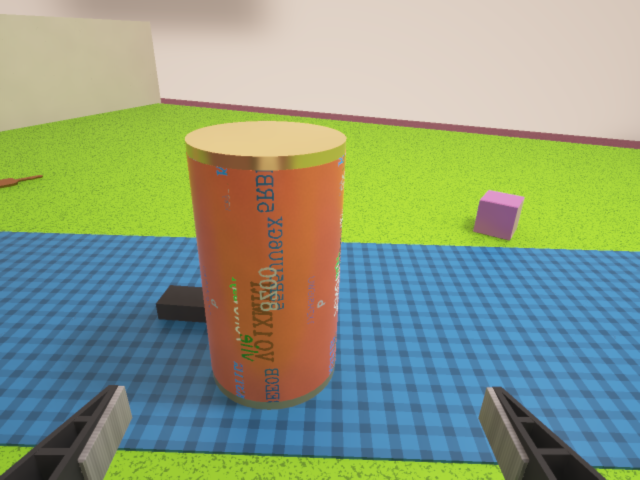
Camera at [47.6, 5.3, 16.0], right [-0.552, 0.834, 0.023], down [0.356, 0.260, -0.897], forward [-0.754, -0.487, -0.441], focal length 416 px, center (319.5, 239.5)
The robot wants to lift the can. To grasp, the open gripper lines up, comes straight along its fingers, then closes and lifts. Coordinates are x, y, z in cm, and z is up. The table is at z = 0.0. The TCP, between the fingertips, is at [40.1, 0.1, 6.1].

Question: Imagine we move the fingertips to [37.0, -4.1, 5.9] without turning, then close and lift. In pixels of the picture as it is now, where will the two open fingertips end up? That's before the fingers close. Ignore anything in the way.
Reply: [134, 309] and [395, 312]

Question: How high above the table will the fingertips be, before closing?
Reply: 5.9 cm

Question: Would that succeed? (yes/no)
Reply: no

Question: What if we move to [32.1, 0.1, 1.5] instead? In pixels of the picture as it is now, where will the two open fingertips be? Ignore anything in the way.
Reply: [291, 363] and [505, 365]

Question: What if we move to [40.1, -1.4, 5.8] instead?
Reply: [102, 387] and [432, 388]

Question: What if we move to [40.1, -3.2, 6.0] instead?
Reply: [69, 359] and [382, 361]

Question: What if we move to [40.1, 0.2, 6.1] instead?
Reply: [130, 402] and [483, 403]

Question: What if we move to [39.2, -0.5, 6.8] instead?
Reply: [139, 358] and [473, 359]

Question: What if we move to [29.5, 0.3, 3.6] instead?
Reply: [325, 304] and [528, 305]
